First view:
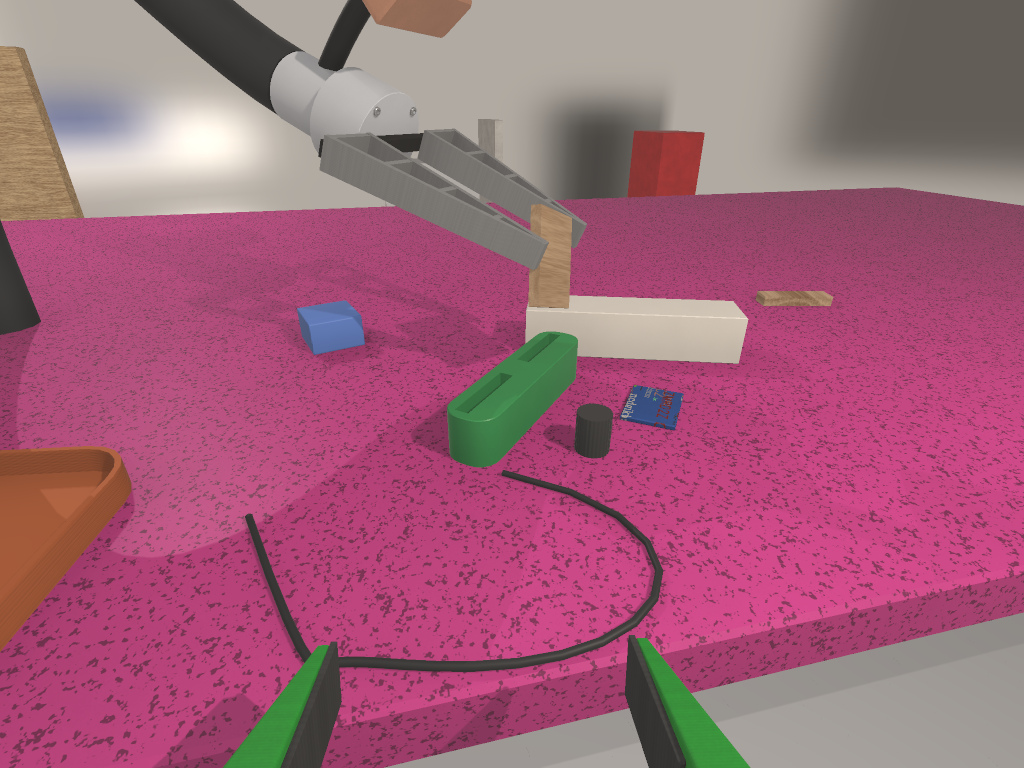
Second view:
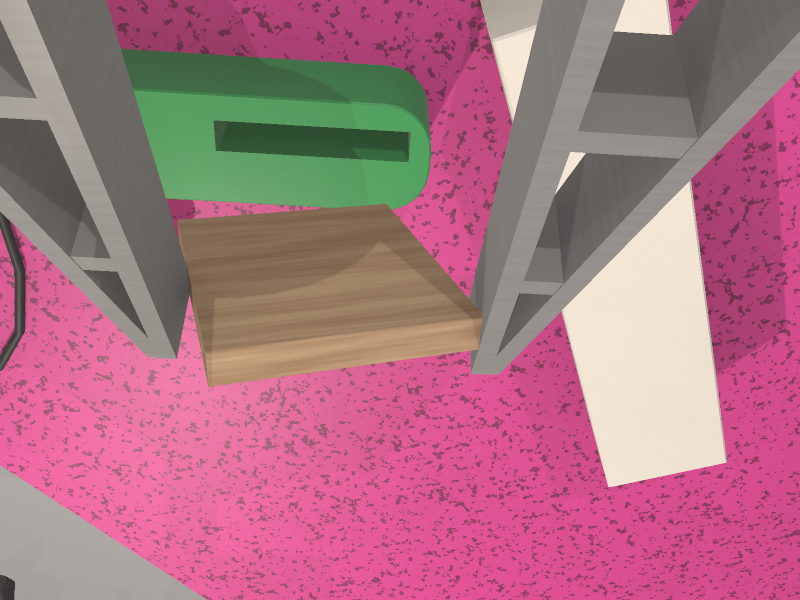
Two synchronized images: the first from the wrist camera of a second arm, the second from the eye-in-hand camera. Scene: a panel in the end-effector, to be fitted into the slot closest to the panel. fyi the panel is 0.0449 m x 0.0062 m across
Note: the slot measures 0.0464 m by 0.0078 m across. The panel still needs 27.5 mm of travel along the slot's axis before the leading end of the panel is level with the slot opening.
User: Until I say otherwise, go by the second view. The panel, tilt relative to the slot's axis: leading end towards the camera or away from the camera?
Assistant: Away
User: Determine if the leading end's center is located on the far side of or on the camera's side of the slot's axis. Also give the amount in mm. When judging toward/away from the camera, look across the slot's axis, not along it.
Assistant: 8 mm to the far side
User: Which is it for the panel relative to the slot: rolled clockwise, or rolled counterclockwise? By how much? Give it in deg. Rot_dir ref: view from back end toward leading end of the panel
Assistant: 0°
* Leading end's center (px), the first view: (549, 307)
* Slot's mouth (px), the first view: (539, 346)
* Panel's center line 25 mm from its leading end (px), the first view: (551, 264)
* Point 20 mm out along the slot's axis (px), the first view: (540, 316)
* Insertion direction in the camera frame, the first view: [0.00, 0.89, 0.46]
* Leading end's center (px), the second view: (286, 224)
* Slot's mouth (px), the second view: (312, 141)
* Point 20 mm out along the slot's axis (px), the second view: (304, 179)
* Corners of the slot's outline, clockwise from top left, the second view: (213, 120), (410, 132), (408, 162), (215, 150)
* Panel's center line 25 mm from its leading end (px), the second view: (311, 273)
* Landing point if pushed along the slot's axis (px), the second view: (299, 168)
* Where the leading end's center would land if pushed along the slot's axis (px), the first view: (548, 350)
